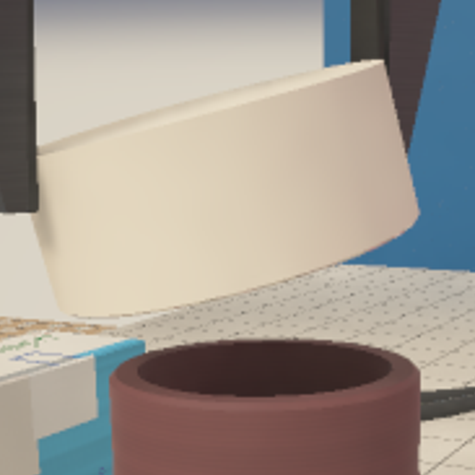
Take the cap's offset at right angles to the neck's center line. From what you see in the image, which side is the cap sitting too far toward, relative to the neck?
The left

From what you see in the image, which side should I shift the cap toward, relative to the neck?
The right

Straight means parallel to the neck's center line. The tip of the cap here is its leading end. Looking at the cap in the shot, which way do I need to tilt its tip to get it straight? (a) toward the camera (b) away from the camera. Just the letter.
a

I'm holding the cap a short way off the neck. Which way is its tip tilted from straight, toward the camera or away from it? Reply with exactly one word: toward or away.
away

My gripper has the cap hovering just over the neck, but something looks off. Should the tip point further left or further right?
Further left.
